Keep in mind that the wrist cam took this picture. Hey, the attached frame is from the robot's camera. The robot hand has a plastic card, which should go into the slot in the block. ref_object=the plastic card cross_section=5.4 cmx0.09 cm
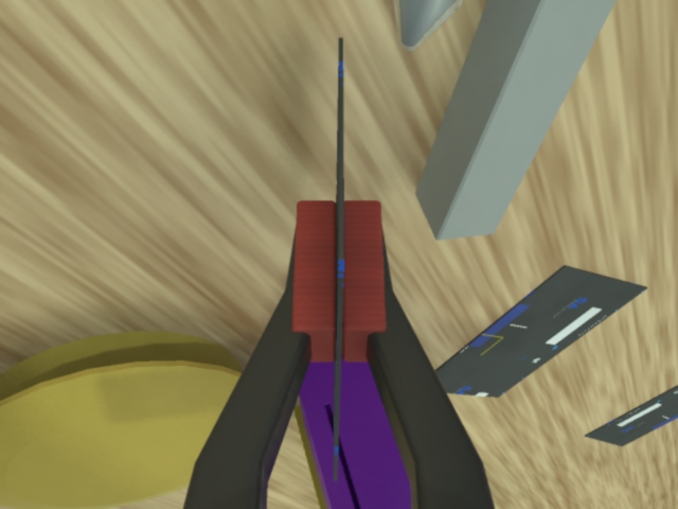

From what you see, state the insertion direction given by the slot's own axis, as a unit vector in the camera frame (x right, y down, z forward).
[0.04, 0.58, 0.82]
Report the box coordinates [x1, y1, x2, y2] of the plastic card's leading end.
[333, 298, 337, 475]
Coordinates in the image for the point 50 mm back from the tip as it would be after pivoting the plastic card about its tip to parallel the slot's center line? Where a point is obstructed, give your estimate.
(325, 272)
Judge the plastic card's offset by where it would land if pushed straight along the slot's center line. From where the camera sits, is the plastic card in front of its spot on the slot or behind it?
behind
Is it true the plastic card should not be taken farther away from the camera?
Yes
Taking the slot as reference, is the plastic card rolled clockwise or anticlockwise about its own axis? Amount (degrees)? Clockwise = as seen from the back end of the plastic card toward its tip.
Clockwise, 16°
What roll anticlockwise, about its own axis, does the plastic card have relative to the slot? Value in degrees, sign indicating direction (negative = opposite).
-16
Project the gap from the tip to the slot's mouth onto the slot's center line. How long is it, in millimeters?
60 mm
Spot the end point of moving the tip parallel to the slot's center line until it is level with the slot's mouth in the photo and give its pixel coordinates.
(343, 462)
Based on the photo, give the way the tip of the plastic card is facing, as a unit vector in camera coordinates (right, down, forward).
[-0.01, 0.62, 0.79]
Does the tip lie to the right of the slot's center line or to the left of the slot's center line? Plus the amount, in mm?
Left, 2 mm
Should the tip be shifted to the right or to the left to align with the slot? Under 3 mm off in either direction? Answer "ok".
ok
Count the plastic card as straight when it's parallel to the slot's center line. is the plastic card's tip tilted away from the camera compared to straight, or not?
no
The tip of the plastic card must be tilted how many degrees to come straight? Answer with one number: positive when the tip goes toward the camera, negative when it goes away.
-3°
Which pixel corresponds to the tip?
(335, 380)
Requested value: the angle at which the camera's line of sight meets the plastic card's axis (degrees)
29°
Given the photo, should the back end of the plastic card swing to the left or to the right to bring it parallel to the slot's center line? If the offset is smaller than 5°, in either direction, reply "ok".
ok
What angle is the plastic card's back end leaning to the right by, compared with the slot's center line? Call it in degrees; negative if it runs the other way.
3
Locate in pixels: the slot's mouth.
(349, 480)
